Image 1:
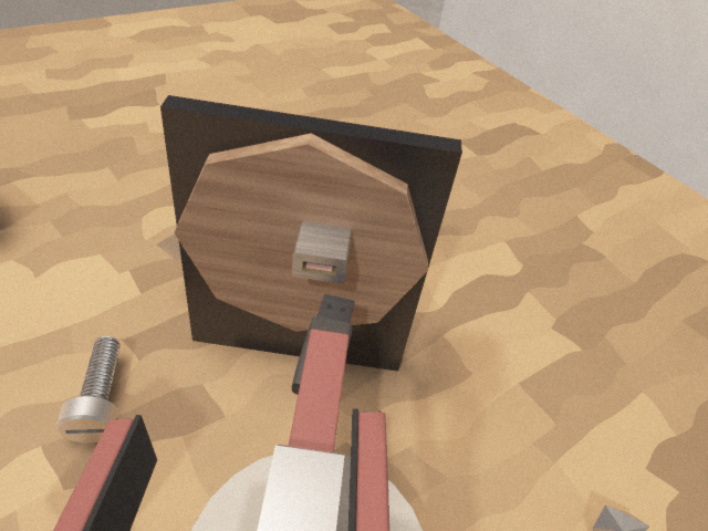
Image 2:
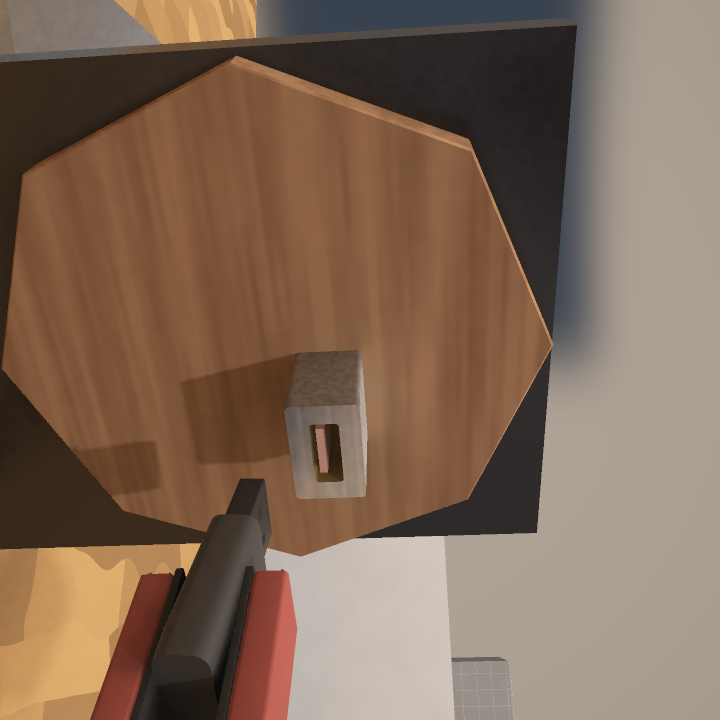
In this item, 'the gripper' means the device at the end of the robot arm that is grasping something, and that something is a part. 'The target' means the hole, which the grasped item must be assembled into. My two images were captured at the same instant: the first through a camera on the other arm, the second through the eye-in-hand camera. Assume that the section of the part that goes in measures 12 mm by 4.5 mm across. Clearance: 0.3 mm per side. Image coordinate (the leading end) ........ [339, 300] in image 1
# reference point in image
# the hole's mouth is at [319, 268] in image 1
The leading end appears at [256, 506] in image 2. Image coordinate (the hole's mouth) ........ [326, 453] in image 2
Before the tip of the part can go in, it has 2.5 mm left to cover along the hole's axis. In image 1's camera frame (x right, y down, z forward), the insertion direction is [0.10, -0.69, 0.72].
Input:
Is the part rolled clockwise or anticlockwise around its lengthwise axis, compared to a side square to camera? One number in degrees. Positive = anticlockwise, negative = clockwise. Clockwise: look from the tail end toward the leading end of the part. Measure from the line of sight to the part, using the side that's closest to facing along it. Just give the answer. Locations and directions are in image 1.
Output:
5

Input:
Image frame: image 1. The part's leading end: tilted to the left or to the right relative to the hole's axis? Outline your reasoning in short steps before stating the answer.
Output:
Leading end at [339, 300]
10 mm back along its center line: [333, 320]
If it were straight, that would be at [336, 320]
The difference has a component of 2.7 px to the left
At about 2.68 px/mm, that's 2.7 / 2.68 = 1.0 mm
Its tail end leans asin(1.0 / 10) = 6° that way, so its leading end points to the right
Answer: Right

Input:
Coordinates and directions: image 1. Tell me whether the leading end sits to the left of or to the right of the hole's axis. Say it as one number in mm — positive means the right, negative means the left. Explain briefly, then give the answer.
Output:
Leading end at [339, 300], hole at [319, 268]
Gap along the axis ≈ 2.5 mm
Pushed straight in, it lands at [340, 295]
Its miss has a component of 25.3 px to the right
Scale that way ≈ 2.63 px/mm
Offset = 25.3 / 2.63 = 9.6 mm
Answer: 9.6

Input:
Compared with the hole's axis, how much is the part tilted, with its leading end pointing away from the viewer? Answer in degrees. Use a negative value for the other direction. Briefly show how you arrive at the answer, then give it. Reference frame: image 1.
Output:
Leading end at [339, 300]
10 mm back along its center line: [333, 320]
If it were straight, that would be at [336, 320]
The difference has a component of 1.2 px away from the viewer
At about 1.72 px/mm, that's 1.2 / 1.72 = 0.7 mm
Its tail end leans asin(0.7 / 10) = 4° that way, so its leading end points toward the viewer
Answer: -4

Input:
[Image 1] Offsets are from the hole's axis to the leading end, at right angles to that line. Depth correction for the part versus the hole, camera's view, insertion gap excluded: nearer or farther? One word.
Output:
nearer

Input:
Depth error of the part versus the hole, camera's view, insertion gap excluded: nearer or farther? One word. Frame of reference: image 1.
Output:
farther
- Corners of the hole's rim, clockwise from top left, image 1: [302, 261], [336, 266], [335, 275], [301, 270]
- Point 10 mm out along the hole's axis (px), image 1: [315, 287]
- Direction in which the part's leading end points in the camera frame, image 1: [0.20, -0.71, 0.67]
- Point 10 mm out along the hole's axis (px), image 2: [322, 492]
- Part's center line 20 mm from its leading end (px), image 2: [227, 584]
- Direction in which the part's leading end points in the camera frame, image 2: [0.10, -0.43, 0.90]
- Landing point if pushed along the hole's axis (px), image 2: [258, 496]

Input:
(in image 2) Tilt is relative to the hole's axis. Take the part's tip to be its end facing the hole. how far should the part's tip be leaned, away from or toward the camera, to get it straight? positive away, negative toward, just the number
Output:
-5°

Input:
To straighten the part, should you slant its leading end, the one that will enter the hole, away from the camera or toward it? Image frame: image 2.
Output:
toward

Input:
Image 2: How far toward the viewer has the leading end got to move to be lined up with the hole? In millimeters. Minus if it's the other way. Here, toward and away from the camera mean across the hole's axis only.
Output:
11.9

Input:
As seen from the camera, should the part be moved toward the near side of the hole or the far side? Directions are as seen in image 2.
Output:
near
